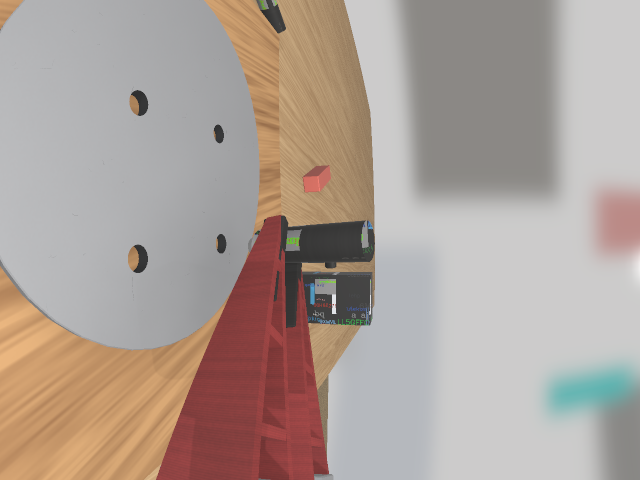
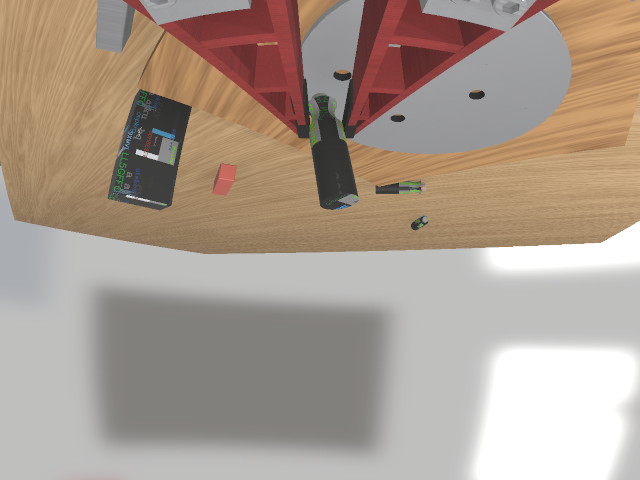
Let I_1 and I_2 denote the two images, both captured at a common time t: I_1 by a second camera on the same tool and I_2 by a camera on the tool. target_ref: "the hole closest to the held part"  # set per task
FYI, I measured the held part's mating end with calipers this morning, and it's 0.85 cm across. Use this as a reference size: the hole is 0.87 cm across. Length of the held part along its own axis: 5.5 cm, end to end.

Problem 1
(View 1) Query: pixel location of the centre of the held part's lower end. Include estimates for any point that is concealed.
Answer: [253, 246]

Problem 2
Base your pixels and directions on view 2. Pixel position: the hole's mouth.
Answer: [342, 75]

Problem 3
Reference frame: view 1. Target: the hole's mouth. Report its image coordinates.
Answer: [221, 243]

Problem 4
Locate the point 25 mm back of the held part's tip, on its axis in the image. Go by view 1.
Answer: [299, 244]

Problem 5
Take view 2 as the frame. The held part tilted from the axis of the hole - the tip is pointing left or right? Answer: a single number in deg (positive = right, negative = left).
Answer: -11

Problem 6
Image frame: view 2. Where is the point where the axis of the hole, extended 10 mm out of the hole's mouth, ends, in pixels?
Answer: [342, 91]

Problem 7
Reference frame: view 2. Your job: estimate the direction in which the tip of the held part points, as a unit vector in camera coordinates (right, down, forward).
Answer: [-0.14, -0.95, 0.27]

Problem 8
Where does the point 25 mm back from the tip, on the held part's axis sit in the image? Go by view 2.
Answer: [327, 139]

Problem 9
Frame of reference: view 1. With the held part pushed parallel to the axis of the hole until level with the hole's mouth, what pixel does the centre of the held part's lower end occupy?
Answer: [234, 246]

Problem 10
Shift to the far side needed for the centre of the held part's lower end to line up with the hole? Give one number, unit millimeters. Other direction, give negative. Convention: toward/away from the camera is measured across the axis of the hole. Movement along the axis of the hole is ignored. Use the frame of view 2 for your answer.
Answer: -6.6

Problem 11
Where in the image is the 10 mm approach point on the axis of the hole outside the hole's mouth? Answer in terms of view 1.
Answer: [240, 243]

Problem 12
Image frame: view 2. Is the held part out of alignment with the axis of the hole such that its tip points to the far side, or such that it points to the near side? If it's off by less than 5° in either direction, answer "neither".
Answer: far side

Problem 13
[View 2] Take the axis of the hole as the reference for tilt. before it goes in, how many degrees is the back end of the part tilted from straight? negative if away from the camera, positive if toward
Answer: +7°

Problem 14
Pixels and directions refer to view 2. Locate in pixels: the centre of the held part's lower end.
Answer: [319, 98]

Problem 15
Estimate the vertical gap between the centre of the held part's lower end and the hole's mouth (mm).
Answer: 10.1

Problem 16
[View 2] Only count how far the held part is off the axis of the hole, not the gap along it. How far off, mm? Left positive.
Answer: 10.2 mm

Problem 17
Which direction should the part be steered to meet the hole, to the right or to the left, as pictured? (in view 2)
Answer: It should be steered to the right.

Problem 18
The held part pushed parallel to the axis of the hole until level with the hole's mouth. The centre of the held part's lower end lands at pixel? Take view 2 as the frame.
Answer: [320, 82]

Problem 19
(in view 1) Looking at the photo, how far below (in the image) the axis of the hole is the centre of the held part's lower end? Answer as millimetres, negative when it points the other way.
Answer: 1.3

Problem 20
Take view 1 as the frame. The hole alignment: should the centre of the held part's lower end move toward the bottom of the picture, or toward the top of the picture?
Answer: up
